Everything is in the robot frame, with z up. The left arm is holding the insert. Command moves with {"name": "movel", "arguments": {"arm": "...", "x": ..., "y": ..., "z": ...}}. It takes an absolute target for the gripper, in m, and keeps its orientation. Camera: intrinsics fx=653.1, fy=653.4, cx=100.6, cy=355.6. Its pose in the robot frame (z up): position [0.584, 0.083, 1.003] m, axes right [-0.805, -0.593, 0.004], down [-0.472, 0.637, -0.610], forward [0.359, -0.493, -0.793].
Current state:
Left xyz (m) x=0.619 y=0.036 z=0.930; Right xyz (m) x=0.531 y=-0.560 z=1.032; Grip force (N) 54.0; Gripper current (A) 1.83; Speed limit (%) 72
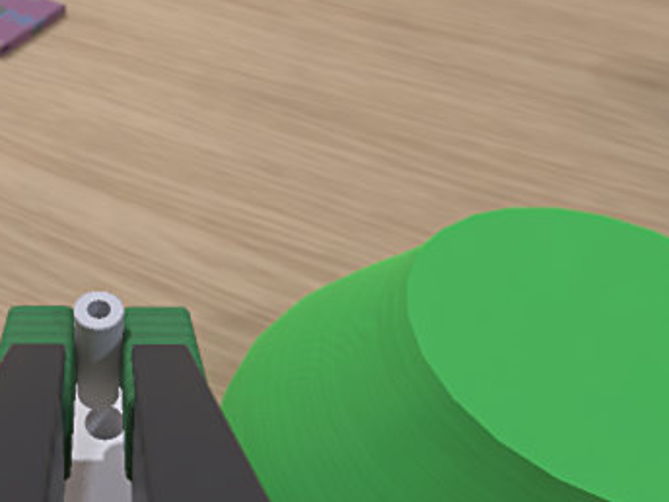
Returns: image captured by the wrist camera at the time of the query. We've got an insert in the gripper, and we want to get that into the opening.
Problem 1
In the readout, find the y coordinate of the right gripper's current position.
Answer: -0.560
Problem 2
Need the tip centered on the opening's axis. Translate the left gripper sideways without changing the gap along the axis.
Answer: {"name": "movel", "arguments": {"arm": "left", "x": 0.619, "y": 0.035, "z": 0.930}}
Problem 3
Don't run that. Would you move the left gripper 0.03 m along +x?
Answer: {"name": "movel", "arguments": {"arm": "left", "x": 0.649, "y": 0.036, "z": 0.930}}
